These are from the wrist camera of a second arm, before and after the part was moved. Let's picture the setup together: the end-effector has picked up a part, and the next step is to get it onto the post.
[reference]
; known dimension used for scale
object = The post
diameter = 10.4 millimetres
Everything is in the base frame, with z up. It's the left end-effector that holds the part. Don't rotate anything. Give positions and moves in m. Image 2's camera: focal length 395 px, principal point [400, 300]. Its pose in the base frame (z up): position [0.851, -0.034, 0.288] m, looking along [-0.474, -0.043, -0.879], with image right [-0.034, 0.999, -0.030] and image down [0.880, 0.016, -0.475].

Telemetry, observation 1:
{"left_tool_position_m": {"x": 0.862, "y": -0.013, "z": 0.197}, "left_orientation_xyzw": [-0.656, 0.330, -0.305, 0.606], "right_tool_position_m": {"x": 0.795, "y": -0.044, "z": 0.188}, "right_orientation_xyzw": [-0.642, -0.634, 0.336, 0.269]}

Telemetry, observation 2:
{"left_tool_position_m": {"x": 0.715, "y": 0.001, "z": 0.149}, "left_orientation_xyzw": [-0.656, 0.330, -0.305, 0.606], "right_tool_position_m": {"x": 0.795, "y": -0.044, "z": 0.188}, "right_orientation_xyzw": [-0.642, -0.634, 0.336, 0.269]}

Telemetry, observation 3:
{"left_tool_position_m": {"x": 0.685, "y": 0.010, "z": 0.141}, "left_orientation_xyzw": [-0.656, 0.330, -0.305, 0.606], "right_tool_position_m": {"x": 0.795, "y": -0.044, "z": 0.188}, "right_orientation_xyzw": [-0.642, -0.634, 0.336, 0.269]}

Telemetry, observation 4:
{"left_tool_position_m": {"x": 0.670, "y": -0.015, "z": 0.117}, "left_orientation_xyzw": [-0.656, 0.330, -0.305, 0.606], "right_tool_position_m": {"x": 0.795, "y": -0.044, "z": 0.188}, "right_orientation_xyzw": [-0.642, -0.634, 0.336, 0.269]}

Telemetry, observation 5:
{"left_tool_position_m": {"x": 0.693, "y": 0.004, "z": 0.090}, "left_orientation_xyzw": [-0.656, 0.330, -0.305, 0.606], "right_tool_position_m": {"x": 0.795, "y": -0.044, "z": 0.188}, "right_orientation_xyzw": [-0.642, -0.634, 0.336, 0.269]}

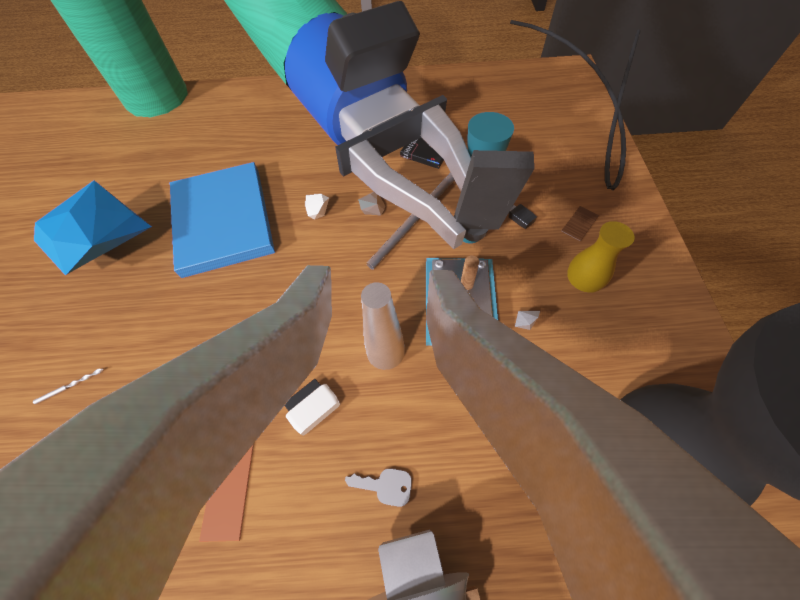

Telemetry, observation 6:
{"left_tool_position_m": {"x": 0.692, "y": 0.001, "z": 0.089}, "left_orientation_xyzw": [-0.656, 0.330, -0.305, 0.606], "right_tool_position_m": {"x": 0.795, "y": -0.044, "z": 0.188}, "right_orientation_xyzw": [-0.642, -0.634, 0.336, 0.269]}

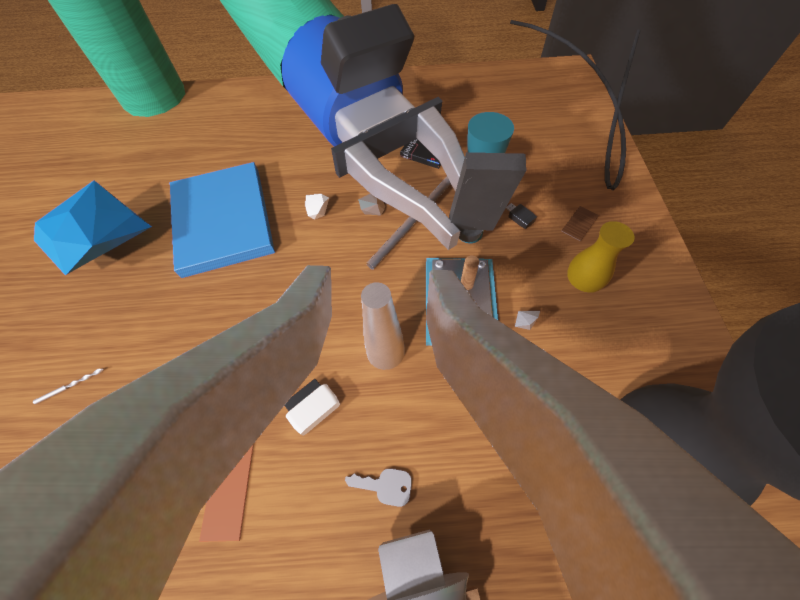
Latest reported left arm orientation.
[-0.656, 0.330, -0.305, 0.606]
